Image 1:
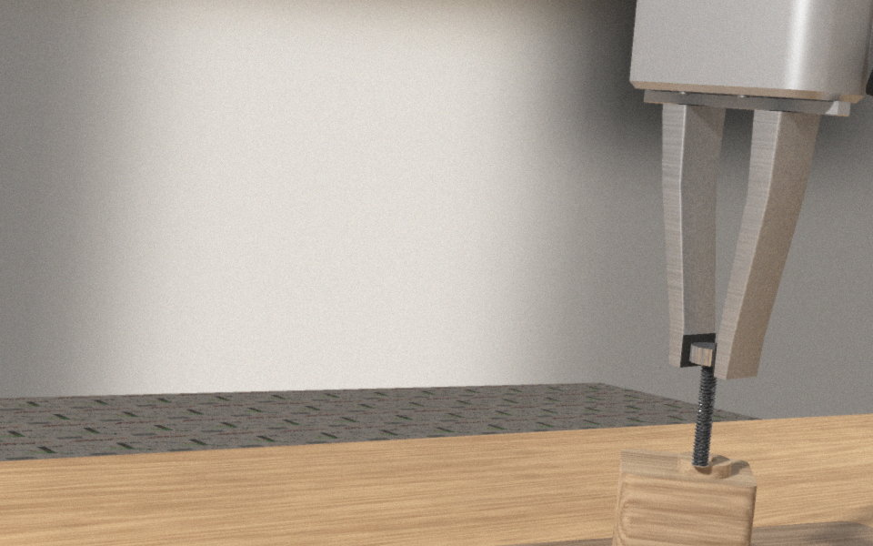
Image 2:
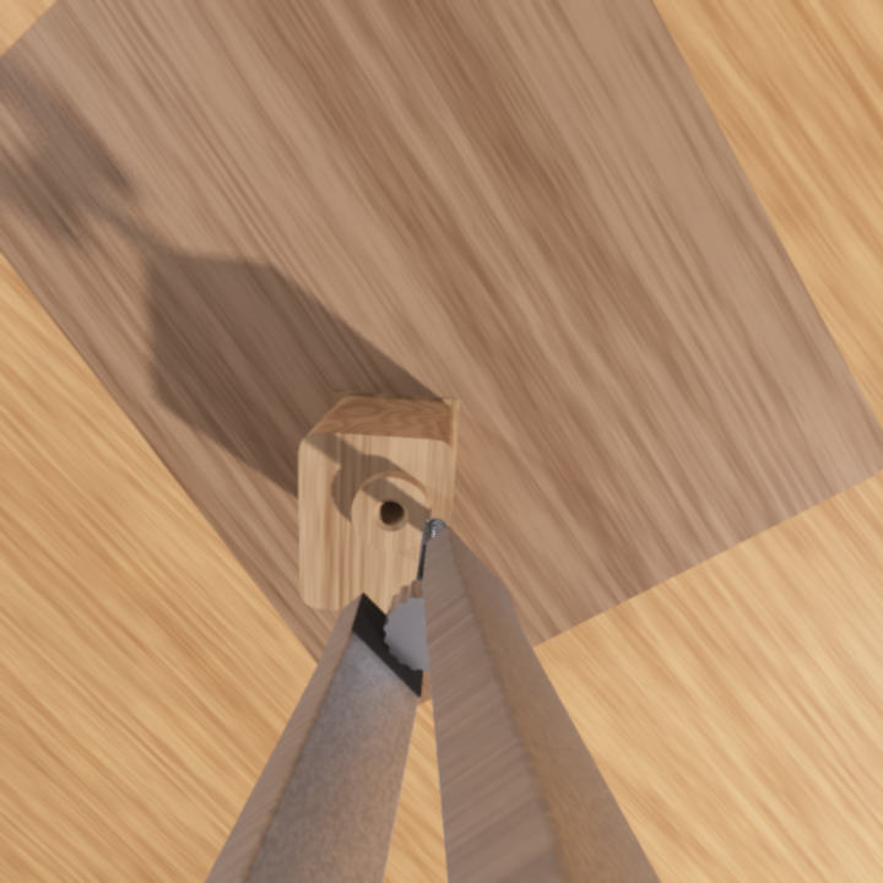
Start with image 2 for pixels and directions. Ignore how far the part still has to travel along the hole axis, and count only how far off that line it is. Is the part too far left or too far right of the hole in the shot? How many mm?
Right, 14.6 mm

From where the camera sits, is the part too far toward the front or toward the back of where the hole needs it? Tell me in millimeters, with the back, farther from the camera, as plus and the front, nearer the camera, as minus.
+1.8 mm

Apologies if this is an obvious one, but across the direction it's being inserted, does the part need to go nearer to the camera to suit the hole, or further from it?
nearer

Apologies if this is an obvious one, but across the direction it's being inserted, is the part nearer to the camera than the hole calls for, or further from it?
further
